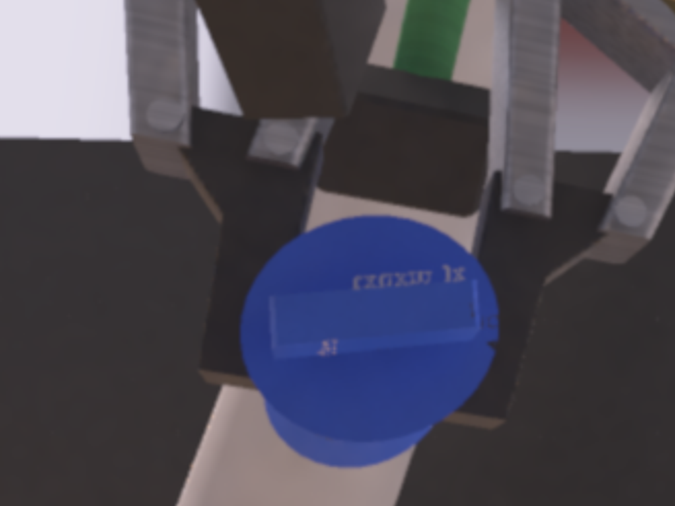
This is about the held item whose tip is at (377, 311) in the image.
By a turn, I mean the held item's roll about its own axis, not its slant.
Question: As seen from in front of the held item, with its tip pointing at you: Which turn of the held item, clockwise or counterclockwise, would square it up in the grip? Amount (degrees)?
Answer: clockwise, 16°
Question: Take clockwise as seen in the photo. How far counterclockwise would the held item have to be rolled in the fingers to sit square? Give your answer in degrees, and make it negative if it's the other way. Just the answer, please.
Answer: -16
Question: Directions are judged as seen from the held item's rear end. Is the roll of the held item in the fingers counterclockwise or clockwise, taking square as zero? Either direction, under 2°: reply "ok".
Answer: clockwise
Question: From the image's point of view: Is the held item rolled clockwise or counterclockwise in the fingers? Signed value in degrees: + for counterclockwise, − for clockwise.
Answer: 16
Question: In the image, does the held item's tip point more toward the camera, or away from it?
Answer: toward
